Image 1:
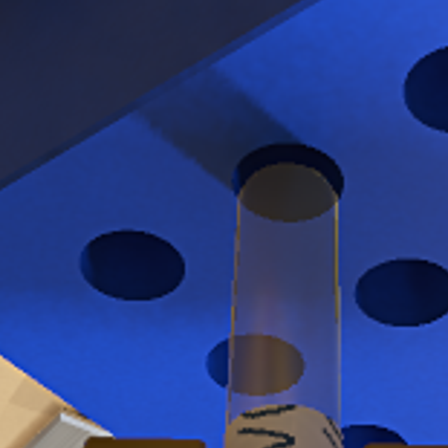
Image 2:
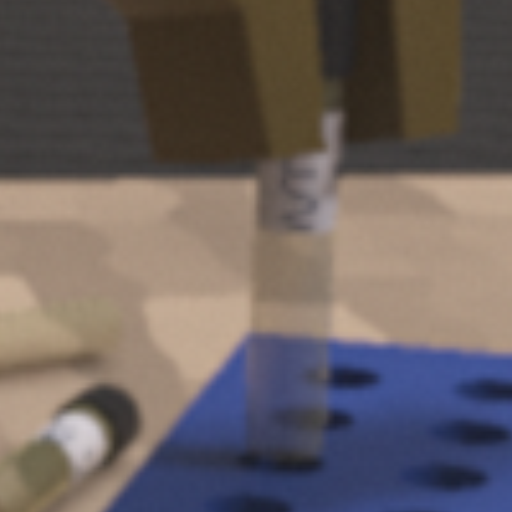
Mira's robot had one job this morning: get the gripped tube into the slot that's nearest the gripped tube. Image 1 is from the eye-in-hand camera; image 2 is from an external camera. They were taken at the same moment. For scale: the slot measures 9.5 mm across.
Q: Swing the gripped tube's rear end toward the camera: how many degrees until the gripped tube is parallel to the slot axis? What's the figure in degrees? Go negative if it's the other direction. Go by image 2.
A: 1

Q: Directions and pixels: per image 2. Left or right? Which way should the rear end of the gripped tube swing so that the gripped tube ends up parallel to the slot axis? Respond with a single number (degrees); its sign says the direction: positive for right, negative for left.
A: 0

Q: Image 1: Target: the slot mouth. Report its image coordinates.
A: (287, 183)

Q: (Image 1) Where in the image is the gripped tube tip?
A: (287, 195)

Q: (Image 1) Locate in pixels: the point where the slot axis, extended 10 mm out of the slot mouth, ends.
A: (285, 272)

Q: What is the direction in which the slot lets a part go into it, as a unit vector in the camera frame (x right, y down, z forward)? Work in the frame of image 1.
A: [0.01, -0.67, 0.75]

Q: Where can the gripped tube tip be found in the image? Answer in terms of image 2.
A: (282, 450)

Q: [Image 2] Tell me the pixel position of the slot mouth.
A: (281, 461)

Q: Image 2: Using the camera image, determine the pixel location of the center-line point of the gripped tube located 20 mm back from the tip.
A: (293, 266)

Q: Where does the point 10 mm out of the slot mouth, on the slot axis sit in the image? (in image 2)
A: (285, 370)

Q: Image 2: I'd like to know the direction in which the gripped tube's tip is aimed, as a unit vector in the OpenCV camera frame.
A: [-0.02, 0.93, 0.37]

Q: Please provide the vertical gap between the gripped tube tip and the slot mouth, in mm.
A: 1.2

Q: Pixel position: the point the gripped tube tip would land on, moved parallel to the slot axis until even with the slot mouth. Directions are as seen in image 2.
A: (282, 462)

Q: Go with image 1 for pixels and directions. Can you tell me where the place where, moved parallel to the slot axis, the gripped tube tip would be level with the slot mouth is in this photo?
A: (288, 185)

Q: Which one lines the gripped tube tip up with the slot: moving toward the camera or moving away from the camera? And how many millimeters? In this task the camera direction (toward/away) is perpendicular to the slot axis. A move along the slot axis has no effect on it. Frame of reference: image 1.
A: 0.2 mm toward
